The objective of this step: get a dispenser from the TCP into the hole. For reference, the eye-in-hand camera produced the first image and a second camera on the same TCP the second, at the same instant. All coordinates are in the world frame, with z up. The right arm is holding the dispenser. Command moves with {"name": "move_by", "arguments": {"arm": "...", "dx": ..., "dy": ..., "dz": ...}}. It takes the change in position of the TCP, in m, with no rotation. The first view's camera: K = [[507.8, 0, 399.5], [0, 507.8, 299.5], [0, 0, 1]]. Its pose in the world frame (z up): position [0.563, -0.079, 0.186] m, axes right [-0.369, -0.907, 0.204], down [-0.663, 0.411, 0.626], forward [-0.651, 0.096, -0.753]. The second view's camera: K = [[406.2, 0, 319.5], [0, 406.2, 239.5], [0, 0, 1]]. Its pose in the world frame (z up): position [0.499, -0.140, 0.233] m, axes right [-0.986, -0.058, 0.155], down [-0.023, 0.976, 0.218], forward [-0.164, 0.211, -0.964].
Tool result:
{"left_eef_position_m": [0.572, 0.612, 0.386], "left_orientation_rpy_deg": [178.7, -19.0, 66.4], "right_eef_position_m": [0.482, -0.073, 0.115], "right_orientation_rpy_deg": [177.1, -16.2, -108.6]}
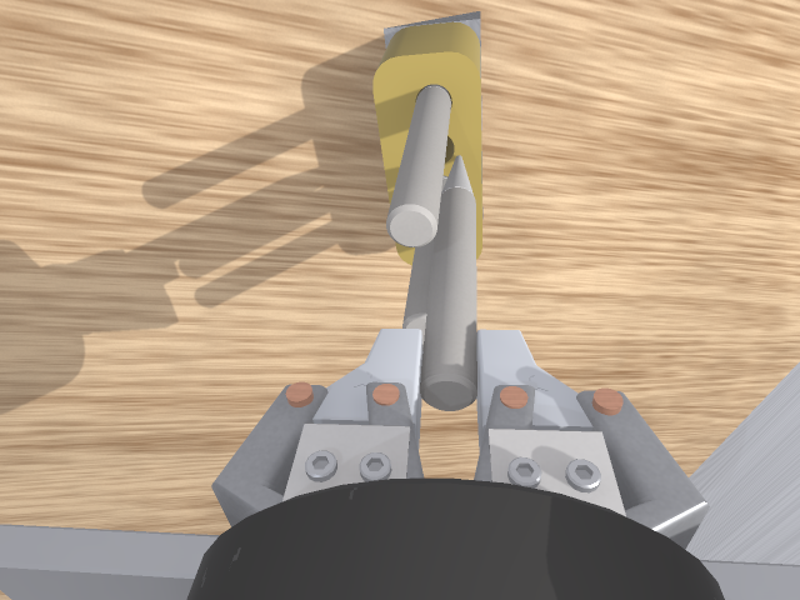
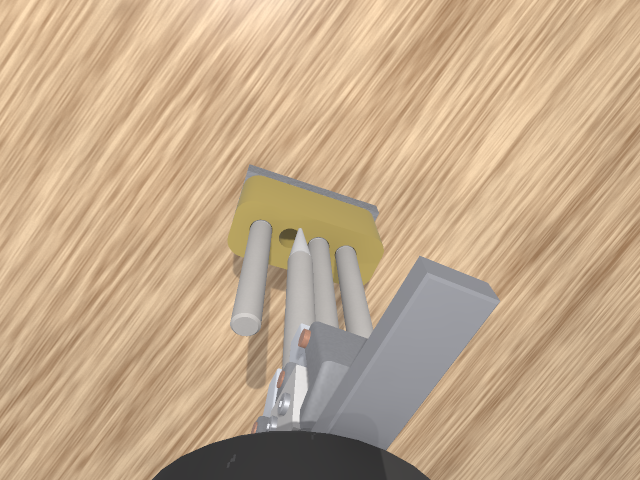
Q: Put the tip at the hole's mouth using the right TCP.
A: {"name": "move_by", "arguments": {"arm": "right", "dx": 0.005, "dy": 0.005, "dz": -0.004}}
